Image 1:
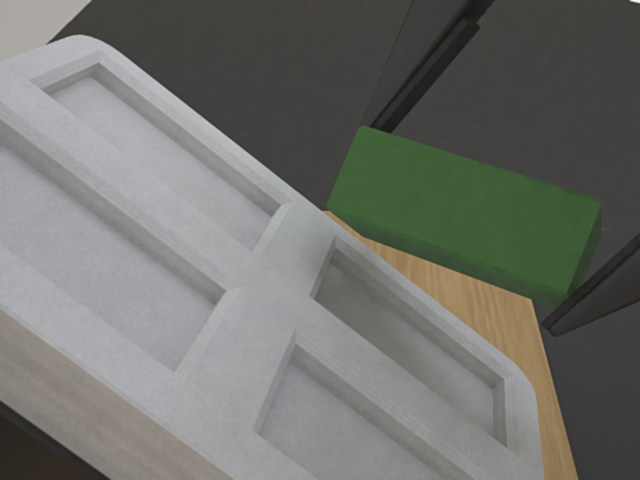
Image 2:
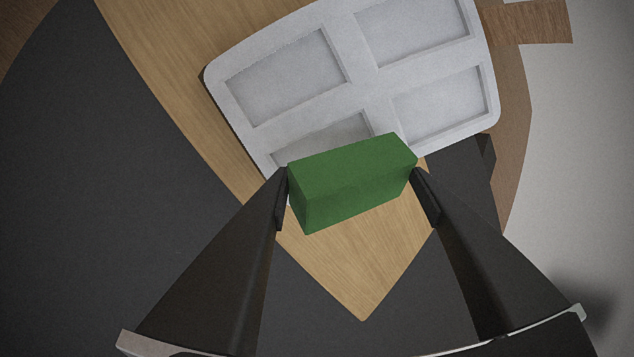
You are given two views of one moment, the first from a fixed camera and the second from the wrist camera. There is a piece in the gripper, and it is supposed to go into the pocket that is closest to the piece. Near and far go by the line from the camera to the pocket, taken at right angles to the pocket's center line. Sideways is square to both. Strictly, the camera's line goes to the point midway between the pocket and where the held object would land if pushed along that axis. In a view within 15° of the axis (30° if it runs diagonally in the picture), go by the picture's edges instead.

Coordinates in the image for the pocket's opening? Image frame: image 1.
(421, 339)

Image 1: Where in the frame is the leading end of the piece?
(449, 262)

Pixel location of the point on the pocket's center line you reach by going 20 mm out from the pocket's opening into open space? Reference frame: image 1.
(476, 285)

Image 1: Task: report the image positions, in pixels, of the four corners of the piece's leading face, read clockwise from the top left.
(329, 211), (561, 295), (566, 312), (362, 236)

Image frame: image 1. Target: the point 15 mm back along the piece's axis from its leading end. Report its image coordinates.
(473, 203)

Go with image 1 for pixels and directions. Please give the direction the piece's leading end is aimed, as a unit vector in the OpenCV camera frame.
[-0.38, 0.92, -0.07]

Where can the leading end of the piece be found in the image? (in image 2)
(340, 165)

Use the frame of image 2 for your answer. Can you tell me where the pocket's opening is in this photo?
(325, 157)

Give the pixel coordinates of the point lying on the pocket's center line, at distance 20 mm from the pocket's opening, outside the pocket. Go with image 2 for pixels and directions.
(325, 175)

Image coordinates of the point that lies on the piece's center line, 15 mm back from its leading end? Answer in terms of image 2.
(356, 188)

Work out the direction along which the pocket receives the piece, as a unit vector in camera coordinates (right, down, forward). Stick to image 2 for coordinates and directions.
[0.02, -0.52, 0.86]

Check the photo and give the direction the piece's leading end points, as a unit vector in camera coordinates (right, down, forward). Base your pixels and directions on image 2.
[-0.44, -0.72, 0.54]

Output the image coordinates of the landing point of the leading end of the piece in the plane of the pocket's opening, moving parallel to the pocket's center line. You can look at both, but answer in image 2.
(338, 147)

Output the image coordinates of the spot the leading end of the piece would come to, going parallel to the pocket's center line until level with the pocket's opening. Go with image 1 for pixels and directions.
(392, 321)

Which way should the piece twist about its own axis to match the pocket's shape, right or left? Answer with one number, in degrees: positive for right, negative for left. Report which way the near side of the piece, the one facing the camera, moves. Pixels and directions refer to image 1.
26

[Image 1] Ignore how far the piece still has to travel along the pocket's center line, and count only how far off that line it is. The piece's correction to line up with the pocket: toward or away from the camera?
Away

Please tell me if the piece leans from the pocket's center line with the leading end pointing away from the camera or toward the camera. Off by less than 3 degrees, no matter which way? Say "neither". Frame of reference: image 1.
toward

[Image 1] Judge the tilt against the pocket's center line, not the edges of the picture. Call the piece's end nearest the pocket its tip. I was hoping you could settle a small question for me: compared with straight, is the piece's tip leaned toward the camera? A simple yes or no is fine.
Yes

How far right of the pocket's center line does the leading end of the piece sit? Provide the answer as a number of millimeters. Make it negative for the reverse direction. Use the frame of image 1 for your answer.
-8.1

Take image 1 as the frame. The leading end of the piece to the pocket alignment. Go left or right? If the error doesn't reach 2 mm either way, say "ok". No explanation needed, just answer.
right

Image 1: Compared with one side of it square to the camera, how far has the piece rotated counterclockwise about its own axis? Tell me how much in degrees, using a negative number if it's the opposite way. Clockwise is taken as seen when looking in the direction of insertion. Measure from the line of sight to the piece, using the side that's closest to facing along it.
-13

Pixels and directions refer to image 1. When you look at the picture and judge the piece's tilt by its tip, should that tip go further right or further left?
The tip should go further left.

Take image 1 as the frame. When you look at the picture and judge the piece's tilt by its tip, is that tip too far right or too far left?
The tip is too far right.

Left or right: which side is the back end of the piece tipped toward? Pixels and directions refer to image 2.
Right

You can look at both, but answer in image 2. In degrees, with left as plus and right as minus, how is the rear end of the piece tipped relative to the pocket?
-25°
